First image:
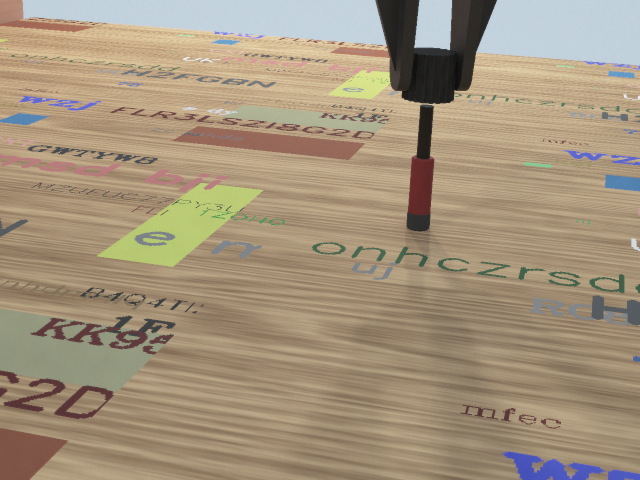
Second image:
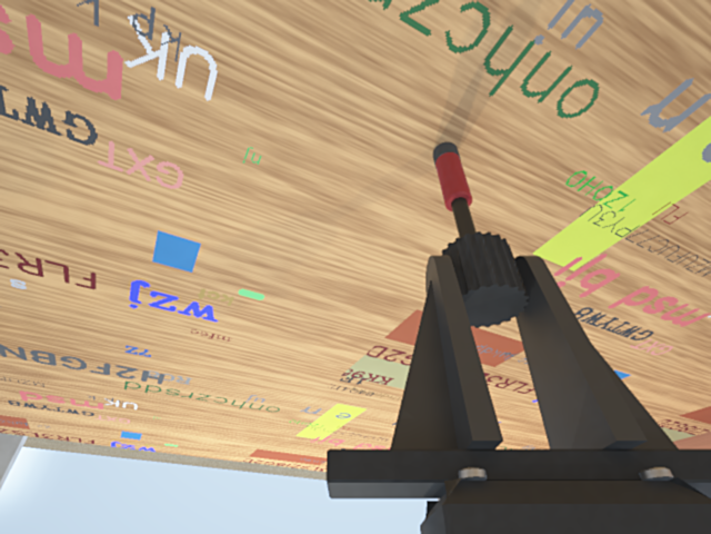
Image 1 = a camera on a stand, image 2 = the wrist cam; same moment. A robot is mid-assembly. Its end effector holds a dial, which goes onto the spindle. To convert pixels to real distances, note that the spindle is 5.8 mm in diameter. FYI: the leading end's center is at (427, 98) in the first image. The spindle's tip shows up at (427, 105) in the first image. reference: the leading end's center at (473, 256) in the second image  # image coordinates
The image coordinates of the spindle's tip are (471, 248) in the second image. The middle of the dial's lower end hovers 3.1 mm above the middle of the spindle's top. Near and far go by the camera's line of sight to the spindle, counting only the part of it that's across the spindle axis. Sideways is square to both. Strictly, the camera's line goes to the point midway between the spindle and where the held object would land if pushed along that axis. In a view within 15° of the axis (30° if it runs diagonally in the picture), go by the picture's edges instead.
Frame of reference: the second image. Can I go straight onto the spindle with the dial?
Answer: Yes. It's lined up and straight, so guide it straight on.
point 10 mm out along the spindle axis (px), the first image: (428, 82)
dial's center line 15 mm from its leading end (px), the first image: (430, 62)
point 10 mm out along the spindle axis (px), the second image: (478, 272)
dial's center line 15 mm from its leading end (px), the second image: (484, 294)
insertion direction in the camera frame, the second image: [0.00, -0.77, 0.64]
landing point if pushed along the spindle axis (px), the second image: (471, 248)
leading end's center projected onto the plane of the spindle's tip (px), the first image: (427, 105)
